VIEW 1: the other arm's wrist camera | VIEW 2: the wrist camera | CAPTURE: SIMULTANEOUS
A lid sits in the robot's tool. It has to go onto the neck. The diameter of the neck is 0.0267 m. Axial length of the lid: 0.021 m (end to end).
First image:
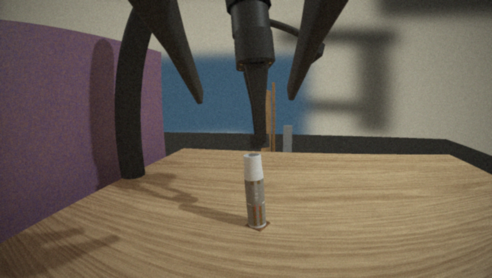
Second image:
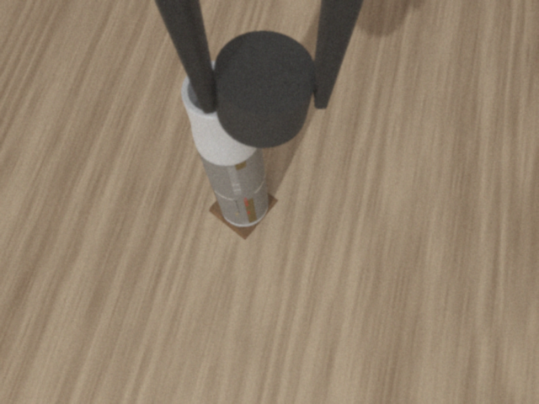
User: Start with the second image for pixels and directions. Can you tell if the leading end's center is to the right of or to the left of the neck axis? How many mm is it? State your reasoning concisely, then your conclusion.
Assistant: Leading end at [261, 108], neck at [215, 88]
Gap along the axis ≈ 7.0 mm
Pushed straight on, it lands at [262, 118]
Its miss has a component of 40.9 px to the right
Scale that way ≈ 2.67 px/mm
Offset = 40.9 / 2.67 = 15.3 mm
So: 15.3 mm right
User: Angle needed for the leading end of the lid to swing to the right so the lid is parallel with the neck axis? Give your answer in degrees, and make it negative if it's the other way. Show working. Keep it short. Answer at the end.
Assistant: Leading end at [261, 108]
20 mm back along its center line: [265, 73]
If it were straight, that would be at [258, 73]
The difference has a component of 6.9 px to the right
At about 3.17 px/mm, that's 6.9 / 3.17 = 2.2 mm
Its back end leans asin(2.2 / 20) = 6° that way, so its leading end points to the left
So: 6
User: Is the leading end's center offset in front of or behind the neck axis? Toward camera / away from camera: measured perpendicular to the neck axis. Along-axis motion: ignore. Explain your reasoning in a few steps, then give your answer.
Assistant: The second image: leading end at [261, 108], neck at [215, 88]
The first image: leading end at [259, 147], neck at [252, 154]
Let g be the gap along the axis, d the offset away from the second image's camera, and s the offset to the right in the second image
s ≈ 15.3 mm
In the second image it looks -10.5 mm out along the axis: 0.59 g + 0.8 d - 0.06 s = -10.5
In the first image it looks 10.9 mm out along the axis: 0.98 g - 0.05 d + 0.21 s = 10.9
Solving: g = 7.0 mm, d = -17.1 mm
So: in front
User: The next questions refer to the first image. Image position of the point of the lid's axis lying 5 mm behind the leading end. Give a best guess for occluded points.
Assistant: [259, 144]
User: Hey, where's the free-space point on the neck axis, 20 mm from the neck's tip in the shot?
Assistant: [251, 142]
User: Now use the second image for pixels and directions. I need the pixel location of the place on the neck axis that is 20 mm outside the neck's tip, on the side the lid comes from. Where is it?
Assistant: [207, 53]
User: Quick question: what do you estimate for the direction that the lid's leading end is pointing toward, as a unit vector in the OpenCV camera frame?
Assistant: [-0.06, 0.38, 0.92]
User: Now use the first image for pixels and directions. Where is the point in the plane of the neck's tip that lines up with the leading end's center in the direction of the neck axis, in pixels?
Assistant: [260, 151]
